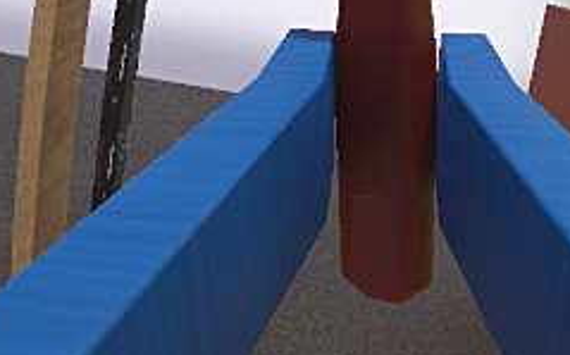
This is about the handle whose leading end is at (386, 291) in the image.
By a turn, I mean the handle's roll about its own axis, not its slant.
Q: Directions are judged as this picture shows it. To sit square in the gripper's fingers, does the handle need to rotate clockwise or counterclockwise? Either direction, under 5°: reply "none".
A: Counterclockwise
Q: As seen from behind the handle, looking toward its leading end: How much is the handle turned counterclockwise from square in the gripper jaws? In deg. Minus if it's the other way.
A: -20
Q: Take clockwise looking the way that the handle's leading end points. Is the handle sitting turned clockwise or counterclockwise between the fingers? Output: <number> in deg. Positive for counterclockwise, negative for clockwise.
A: -20
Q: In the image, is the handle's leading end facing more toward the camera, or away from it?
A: Away
